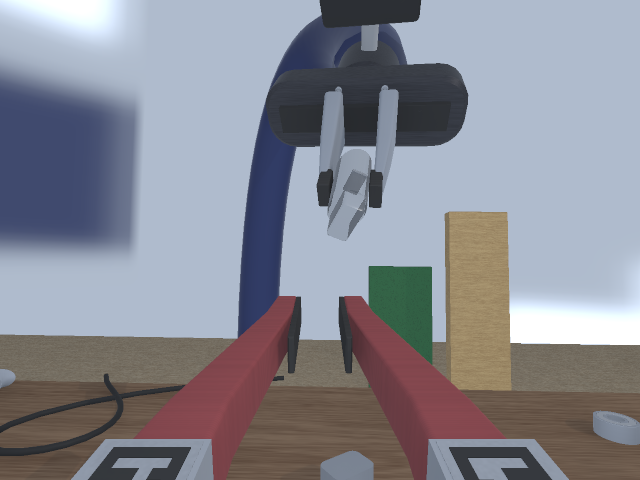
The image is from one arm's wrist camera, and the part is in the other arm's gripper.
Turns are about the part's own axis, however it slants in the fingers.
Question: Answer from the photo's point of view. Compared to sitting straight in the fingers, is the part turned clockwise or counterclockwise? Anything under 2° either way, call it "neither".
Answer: clockwise
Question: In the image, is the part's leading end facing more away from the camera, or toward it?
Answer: toward
